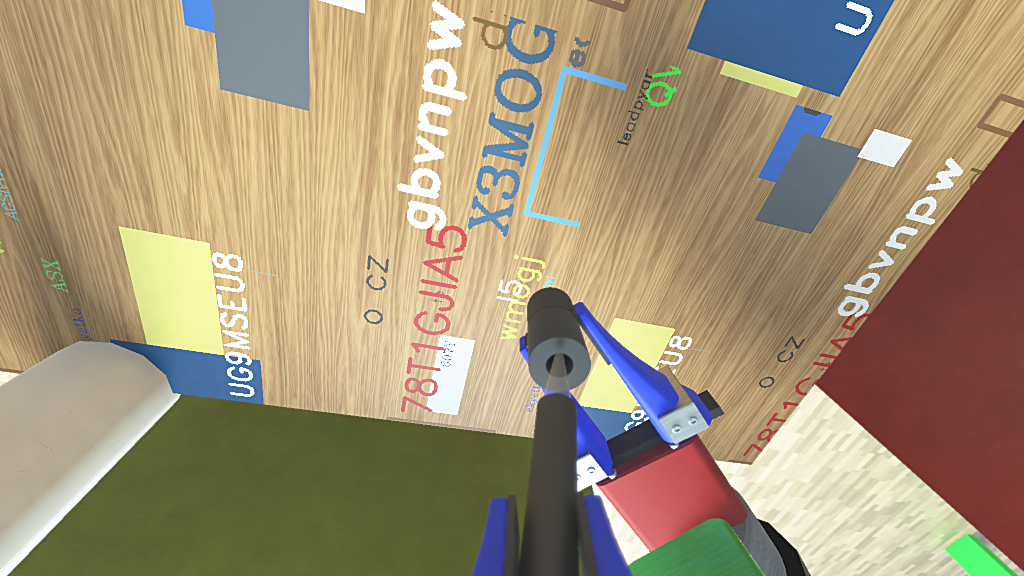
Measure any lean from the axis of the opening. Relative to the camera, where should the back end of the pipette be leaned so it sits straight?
Toward the camera
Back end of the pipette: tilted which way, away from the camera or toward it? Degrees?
Away from the camera, 7°
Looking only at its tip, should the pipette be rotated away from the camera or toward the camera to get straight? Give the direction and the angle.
Away from the camera, 7°
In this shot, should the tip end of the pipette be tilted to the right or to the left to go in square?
It should be tilted to the left.
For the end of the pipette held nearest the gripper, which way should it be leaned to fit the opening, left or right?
right
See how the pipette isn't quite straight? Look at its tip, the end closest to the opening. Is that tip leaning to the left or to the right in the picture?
Right
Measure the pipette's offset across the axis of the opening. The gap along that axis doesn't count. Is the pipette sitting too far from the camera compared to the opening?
No
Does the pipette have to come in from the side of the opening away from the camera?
No
